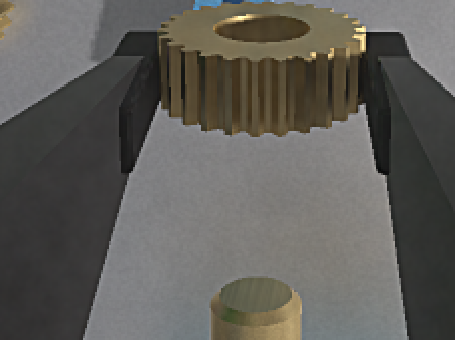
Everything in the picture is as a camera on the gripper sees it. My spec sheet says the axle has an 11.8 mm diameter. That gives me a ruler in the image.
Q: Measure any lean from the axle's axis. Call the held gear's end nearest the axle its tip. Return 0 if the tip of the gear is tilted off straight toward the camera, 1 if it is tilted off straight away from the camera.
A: 1

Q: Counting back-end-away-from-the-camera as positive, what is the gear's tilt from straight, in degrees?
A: -2 degrees

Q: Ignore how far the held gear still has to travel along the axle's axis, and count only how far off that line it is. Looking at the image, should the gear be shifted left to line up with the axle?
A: Yes

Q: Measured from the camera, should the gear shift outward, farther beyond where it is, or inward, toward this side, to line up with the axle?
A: Inward
